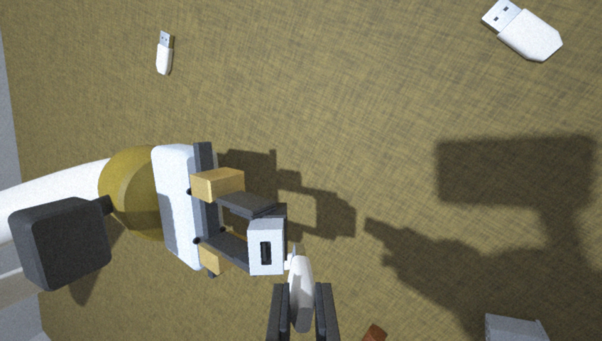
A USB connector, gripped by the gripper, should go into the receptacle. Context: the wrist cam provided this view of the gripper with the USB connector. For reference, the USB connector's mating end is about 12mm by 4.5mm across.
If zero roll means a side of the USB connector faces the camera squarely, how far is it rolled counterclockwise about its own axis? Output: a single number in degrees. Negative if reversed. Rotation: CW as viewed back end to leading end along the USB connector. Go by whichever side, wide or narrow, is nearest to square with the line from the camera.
-16

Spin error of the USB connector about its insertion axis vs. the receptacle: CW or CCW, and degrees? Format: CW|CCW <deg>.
CW 11

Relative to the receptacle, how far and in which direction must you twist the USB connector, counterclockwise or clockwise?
Twist it 11° counterclockwise.

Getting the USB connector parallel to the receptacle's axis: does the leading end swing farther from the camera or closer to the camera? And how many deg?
Closer, 1°

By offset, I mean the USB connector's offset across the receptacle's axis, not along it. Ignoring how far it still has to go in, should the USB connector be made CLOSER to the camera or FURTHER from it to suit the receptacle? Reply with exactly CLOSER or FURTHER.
FURTHER

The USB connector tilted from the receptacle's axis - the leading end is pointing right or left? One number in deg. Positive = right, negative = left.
-2

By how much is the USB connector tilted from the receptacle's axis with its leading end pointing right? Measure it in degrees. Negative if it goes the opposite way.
-2

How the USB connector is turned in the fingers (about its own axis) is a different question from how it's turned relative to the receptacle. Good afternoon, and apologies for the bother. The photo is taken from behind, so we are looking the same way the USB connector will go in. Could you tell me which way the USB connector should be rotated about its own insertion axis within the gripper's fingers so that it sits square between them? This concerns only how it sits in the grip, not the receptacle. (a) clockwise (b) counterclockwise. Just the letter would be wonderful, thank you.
b

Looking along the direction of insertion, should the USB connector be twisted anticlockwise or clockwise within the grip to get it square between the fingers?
anticlockwise

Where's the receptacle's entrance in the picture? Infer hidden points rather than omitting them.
[265, 253]

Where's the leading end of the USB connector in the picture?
[296, 254]

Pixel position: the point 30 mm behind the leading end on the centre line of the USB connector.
[302, 303]

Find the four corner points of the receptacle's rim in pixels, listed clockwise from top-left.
[259, 241], [270, 241], [271, 265], [261, 265]

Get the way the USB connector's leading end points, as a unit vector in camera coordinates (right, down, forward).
[-0.08, -0.22, 0.97]

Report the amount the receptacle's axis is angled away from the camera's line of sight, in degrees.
33°

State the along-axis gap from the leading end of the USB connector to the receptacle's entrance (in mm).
3.3 mm

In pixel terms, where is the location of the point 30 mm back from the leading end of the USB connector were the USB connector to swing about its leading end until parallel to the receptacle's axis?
[298, 304]

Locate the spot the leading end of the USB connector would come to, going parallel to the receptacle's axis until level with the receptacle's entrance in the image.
[296, 250]
